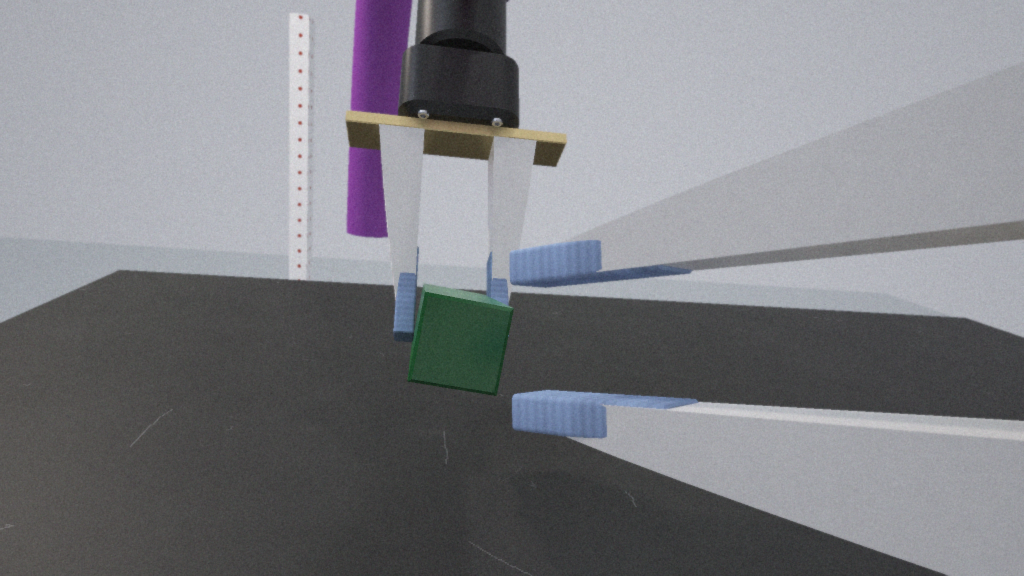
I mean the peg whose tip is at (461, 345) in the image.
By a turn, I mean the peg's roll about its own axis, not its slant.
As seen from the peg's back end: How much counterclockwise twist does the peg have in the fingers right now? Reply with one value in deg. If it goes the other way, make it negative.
8
